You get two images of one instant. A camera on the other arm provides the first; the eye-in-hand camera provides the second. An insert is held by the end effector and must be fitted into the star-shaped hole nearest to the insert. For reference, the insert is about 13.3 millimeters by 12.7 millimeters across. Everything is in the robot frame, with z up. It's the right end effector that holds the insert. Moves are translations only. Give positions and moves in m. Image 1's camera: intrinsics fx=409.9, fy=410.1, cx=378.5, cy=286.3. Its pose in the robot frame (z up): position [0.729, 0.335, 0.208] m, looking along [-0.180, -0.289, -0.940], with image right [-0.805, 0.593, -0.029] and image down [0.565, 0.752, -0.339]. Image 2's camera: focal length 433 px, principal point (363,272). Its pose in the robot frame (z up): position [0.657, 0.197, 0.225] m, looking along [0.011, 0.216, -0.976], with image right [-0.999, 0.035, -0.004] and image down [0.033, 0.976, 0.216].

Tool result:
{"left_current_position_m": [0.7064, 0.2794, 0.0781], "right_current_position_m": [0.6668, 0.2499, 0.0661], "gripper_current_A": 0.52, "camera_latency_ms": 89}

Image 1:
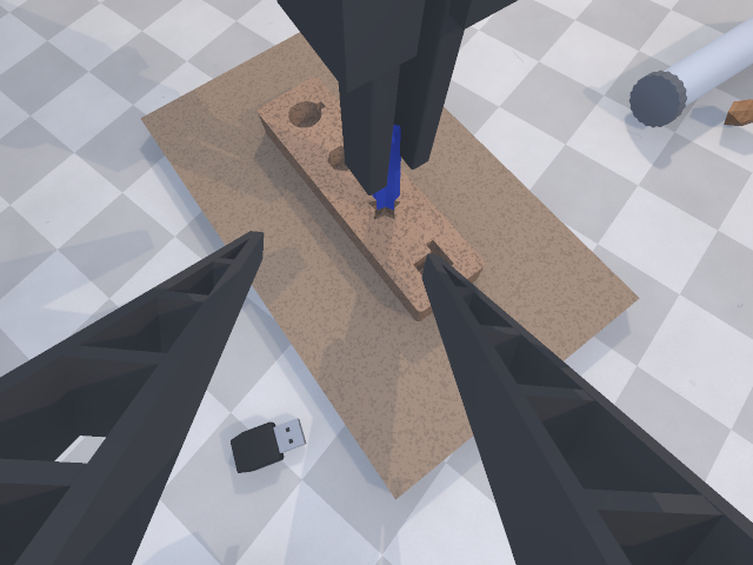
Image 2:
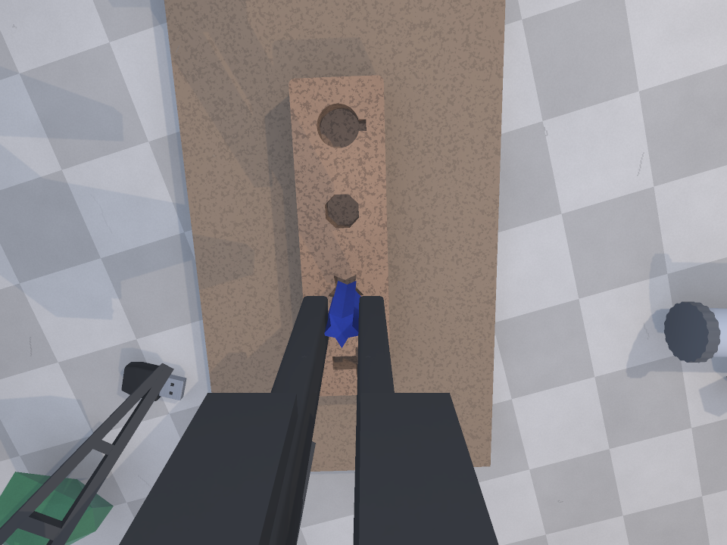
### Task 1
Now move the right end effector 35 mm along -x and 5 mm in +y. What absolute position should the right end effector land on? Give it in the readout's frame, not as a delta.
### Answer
[0.6318, 0.2549, 0.0661]
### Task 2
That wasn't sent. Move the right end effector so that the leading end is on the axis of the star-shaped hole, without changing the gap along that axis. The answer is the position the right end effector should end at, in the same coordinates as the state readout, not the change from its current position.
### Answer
[0.6678, 0.2499, 0.0661]
